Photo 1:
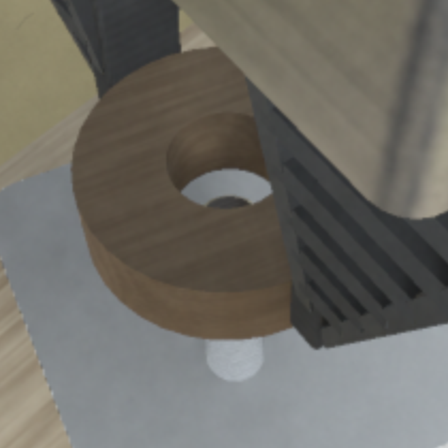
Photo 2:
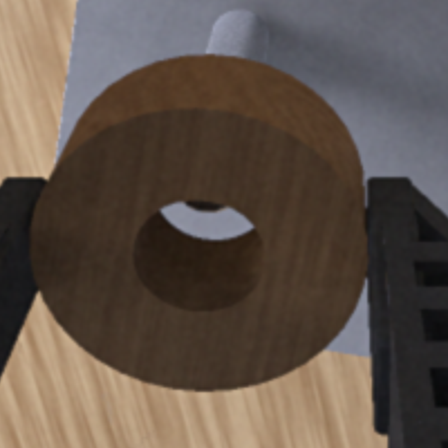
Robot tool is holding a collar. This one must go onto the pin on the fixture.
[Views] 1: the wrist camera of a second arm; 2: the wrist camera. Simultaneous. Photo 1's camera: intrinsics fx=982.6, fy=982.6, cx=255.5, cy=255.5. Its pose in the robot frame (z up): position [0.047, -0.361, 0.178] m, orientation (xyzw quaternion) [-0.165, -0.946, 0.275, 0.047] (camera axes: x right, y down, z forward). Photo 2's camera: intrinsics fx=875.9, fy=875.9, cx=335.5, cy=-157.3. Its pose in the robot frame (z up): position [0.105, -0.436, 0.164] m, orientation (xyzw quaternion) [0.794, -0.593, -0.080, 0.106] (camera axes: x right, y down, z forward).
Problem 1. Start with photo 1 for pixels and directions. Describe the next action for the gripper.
It's lined up and straight, so push it straight on.
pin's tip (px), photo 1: (229, 221)
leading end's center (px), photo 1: (229, 214)
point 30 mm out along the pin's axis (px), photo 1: (223, 85)
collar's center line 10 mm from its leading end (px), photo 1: (227, 174)
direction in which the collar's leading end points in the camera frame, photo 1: [0.00, 0.54, 0.84]
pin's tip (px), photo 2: (207, 184)
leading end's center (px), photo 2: (213, 189)
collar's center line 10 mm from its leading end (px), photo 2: (203, 238)
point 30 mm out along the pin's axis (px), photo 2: (168, 358)
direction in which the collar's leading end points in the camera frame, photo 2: [0.00, -0.27, 0.96]
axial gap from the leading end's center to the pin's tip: 0 mm
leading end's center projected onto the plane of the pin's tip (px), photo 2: (213, 188)
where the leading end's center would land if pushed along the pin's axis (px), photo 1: (229, 215)
